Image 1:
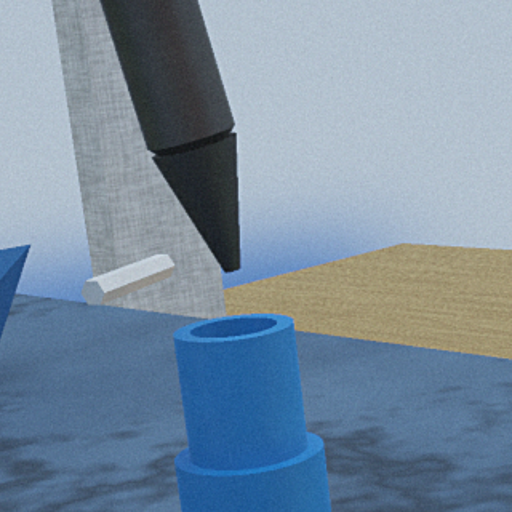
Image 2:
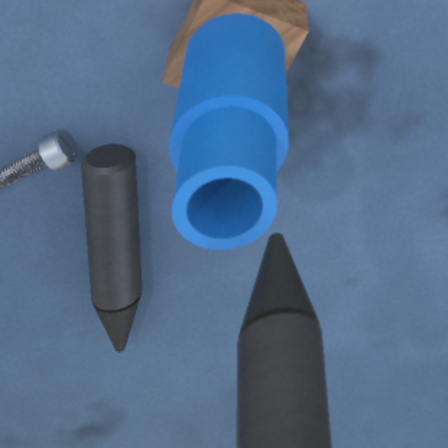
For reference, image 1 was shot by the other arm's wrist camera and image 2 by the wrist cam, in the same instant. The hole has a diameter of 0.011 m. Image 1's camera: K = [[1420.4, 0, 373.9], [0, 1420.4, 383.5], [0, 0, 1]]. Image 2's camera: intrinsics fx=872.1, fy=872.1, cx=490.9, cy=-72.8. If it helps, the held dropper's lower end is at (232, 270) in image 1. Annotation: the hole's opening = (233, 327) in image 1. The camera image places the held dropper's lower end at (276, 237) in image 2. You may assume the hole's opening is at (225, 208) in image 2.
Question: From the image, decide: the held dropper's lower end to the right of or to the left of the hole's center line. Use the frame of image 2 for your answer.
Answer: right

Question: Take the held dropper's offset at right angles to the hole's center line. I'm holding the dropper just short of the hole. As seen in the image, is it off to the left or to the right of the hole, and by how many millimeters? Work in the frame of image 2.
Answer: To the right, 7.3 mm

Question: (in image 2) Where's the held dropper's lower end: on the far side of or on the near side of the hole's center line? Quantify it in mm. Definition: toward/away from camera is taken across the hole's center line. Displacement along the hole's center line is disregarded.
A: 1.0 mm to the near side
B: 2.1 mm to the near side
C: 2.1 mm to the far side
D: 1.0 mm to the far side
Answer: A

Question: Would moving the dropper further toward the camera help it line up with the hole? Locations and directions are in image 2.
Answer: No

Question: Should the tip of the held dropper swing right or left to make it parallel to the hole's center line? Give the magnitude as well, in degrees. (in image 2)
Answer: 2 degrees right

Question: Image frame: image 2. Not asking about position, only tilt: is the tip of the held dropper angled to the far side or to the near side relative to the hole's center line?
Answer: near side

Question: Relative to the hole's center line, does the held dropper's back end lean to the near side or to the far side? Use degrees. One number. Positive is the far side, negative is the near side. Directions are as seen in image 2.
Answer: 10
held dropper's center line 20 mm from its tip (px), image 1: (181, 105)
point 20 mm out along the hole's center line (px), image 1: (213, 167)
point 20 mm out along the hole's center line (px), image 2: (218, 308)
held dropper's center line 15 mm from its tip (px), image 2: (279, 331)
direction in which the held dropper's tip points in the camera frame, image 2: [-0.24, -0.51, 0.83]
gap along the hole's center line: 8.4 mm
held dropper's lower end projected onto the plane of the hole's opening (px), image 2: (275, 200)
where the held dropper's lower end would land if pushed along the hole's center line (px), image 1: (241, 338)

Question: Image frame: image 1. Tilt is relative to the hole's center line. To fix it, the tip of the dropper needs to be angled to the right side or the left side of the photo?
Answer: It needs to be angled to the left side.

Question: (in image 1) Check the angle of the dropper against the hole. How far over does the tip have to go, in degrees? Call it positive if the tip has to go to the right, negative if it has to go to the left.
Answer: -10°
